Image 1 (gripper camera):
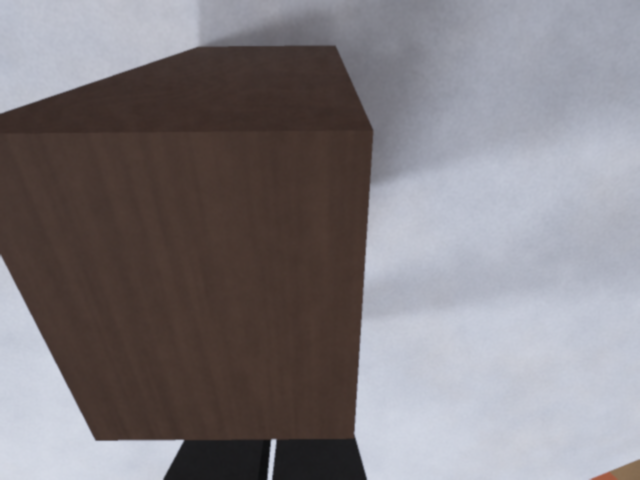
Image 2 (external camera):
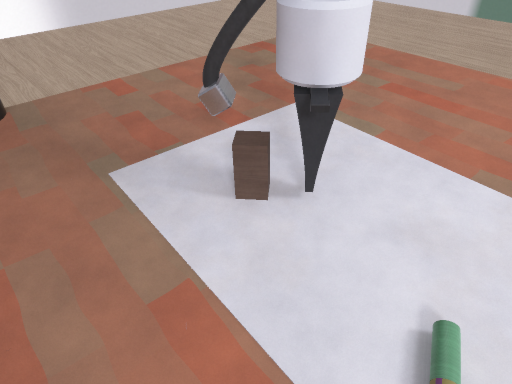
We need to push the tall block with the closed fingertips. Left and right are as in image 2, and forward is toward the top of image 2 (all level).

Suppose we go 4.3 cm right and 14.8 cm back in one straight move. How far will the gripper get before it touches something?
All the way
